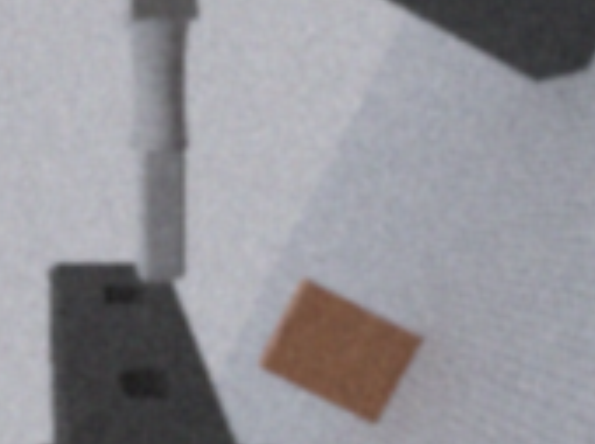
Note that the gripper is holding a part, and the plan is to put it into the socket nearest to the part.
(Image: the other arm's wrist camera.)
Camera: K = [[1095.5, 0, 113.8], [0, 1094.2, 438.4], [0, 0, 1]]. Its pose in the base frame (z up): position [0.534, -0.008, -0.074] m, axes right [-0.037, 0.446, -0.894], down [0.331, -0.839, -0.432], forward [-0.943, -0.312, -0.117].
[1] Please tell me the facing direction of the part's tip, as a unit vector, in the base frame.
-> [0.03, -0.88, -0.47]

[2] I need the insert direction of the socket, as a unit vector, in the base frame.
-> [-0.09, -0.89, -0.44]

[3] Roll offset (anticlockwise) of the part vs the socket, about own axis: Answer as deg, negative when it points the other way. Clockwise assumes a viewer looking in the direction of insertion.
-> 1

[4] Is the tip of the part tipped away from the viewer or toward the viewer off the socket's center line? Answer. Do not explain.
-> toward

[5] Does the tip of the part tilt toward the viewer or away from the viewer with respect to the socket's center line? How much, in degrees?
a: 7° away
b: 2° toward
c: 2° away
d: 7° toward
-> d

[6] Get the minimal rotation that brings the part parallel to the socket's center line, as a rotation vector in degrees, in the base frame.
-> [-2, 3, -6]

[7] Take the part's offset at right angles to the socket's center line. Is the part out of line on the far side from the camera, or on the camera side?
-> On the far side from the camera, 3.2 mm.

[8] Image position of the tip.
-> (160, 275)

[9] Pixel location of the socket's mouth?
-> (147, 383)

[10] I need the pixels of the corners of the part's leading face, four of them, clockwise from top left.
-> (136, 270), (176, 269), (186, 280), (143, 281)

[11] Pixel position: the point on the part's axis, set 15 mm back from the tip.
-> (159, 136)

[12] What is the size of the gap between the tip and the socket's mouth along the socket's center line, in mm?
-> 11.8

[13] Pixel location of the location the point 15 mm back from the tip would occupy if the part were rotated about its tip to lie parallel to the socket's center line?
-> (163, 138)

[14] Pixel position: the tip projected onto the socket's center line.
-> (149, 283)

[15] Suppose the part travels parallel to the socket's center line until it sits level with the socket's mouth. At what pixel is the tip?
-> (158, 372)
